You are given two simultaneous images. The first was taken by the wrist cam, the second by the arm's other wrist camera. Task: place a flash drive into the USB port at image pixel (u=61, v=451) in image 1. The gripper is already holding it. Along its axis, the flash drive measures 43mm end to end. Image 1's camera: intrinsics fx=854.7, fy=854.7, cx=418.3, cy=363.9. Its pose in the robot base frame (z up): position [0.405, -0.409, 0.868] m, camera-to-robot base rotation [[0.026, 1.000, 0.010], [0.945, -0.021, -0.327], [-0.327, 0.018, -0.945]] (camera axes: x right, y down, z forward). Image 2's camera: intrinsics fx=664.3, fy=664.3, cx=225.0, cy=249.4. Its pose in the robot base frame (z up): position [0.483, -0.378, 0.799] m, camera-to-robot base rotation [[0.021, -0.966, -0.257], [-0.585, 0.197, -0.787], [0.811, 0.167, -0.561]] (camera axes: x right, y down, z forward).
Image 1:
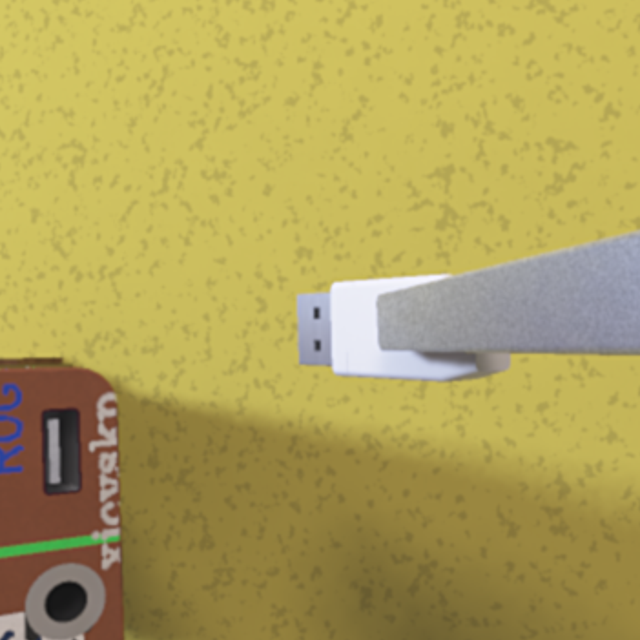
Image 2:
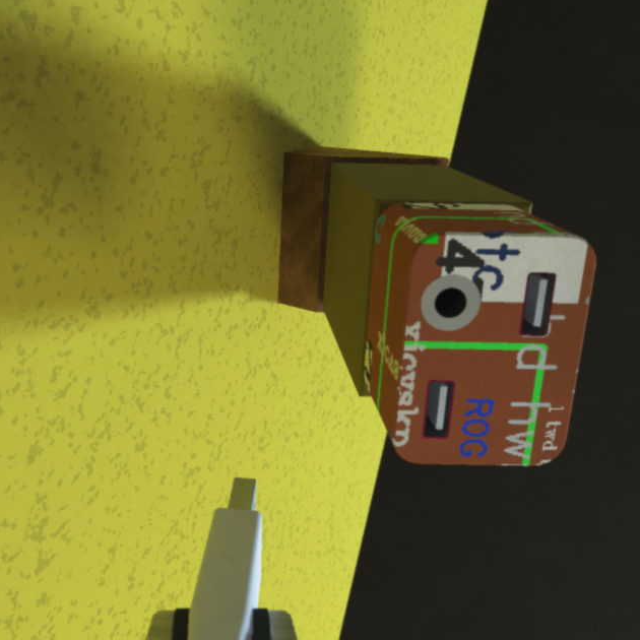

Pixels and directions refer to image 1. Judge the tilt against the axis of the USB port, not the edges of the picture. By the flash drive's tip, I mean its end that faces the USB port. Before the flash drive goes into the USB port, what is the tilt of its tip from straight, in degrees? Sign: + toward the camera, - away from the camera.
+7.9°

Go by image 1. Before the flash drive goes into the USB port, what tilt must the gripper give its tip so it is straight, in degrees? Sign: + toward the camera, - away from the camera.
-7.9°

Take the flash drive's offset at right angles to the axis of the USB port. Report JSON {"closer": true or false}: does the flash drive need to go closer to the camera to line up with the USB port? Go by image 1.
{"closer": true}

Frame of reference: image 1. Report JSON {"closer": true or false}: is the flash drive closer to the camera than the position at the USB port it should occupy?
{"closer": false}
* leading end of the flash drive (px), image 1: [308, 329]
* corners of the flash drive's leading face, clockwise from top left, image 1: [296, 294], [317, 294], [319, 363], [298, 364]
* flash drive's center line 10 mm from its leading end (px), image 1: [343, 329]
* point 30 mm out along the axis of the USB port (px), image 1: [118, 470]
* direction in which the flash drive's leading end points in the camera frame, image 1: [-0.68, -0.03, 0.73]
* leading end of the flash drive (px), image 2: [244, 504]
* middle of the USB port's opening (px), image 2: [438, 409]
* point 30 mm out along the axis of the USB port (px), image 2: [496, 502]
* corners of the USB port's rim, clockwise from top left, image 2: [429, 381], [453, 382], [446, 436], [423, 436]
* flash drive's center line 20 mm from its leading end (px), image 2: [232, 573]
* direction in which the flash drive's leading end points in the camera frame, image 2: [0.13, -0.22, 0.97]
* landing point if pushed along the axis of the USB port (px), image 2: [244, 484]
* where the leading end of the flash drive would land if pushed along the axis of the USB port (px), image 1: [290, 330]

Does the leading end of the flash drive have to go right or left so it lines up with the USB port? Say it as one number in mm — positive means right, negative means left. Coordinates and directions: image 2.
+43

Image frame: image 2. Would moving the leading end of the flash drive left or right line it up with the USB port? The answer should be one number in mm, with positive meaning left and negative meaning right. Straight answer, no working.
-43

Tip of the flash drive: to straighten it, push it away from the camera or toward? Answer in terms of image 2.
Toward

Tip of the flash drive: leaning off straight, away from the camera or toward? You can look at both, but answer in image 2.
Away
